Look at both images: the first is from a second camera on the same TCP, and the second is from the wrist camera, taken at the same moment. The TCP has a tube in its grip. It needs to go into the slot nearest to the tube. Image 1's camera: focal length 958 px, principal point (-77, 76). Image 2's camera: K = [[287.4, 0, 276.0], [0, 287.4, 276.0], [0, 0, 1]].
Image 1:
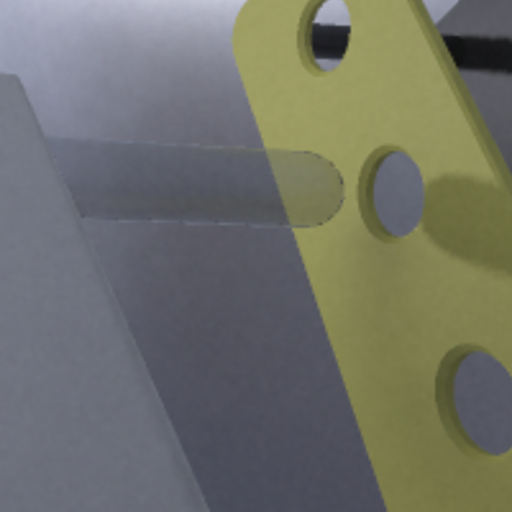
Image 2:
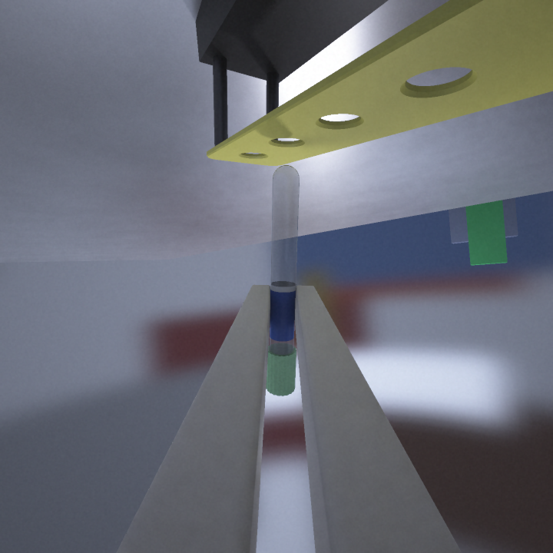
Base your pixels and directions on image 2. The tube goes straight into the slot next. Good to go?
Yes. It's lined up and straight, so push it straight in.
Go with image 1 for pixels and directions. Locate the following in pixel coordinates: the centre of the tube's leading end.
(336, 190)
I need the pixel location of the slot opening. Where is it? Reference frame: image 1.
(389, 193)
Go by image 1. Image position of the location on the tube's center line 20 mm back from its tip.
(165, 182)
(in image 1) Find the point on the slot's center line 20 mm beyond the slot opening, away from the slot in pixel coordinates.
(221, 185)
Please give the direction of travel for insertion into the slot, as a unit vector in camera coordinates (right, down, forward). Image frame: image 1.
[0.98, 0.07, 0.20]
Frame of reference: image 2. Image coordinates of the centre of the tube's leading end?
(286, 165)
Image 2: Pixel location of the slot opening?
(286, 142)
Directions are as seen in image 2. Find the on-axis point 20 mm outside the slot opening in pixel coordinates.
(284, 212)
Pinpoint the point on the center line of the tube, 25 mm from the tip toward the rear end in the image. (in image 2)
(284, 248)
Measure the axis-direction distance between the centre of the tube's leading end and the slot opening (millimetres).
6
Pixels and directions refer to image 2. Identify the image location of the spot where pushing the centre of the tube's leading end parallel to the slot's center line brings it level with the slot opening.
(286, 143)
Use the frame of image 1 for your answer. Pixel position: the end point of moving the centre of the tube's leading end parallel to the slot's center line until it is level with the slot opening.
(387, 193)
